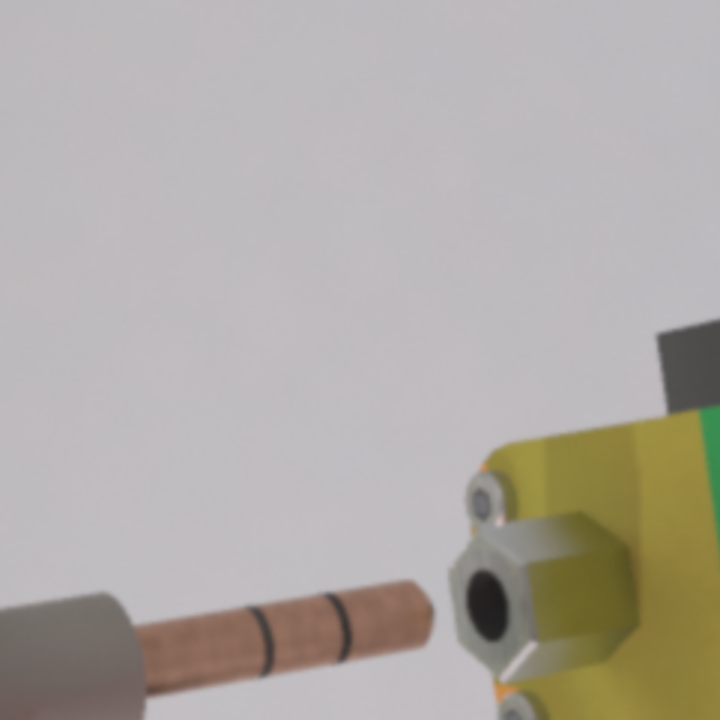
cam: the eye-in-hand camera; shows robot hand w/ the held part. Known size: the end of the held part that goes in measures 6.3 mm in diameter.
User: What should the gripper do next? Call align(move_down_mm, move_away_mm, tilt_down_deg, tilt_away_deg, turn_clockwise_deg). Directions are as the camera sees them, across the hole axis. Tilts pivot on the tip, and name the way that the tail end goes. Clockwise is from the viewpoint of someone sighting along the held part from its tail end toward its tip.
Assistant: align(0.4, -0.8, 0, 0, 0)

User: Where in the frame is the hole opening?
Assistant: (487, 605)

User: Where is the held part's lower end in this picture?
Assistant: (421, 612)

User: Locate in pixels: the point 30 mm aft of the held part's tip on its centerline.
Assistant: (113, 667)

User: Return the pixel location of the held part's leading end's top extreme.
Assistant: (416, 588)

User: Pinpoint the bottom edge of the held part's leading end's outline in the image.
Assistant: (425, 637)

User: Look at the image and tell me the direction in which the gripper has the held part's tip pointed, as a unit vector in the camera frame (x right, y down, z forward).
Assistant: [0.92, -0.14, 0.36]

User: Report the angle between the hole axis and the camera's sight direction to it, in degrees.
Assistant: 56.4°

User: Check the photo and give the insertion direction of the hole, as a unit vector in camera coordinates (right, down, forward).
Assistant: [0.92, -0.14, 0.36]

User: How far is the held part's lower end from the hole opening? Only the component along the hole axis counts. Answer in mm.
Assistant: 6.4 mm

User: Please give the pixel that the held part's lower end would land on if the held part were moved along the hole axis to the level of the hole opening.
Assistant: (482, 602)
